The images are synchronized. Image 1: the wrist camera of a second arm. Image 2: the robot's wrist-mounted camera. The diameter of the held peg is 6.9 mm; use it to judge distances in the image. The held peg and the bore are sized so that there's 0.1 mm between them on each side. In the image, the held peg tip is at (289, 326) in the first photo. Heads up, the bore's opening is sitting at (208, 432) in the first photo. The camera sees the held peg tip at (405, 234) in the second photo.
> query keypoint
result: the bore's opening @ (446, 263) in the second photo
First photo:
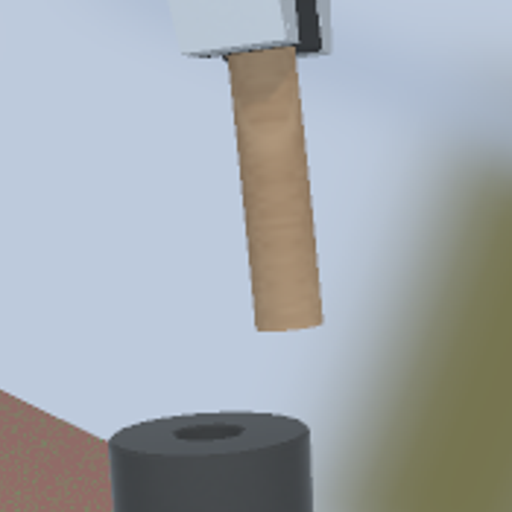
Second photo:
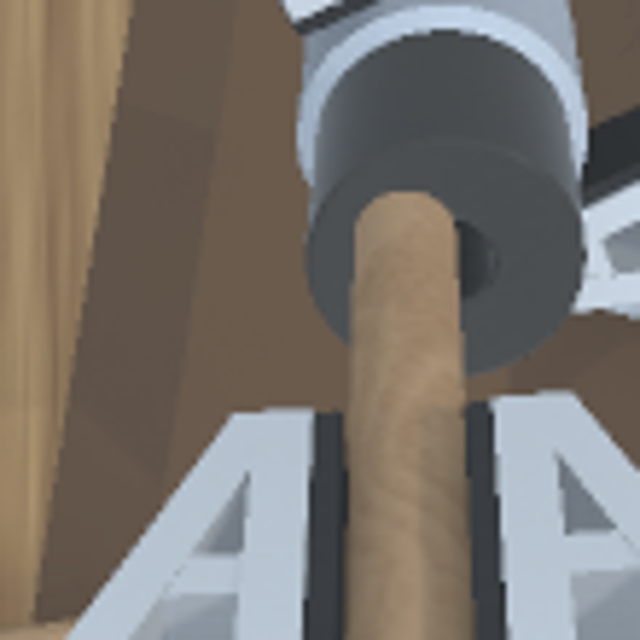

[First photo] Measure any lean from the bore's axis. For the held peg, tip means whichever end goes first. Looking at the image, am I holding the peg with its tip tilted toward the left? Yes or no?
No
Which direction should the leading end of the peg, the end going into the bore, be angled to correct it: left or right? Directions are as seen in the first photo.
left
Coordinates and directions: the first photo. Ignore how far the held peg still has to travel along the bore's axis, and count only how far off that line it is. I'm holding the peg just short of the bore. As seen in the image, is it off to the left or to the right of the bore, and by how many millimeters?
To the right, 8.8 mm
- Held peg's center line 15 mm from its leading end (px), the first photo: (274, 178)
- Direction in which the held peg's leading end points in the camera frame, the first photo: [0.10, 0.99, 0.00]
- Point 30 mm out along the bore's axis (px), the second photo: (452, 496)
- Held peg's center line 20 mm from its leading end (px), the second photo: (407, 401)
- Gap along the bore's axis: 10.5 mm
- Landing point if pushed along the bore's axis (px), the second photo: (405, 164)
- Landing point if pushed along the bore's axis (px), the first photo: (294, 427)
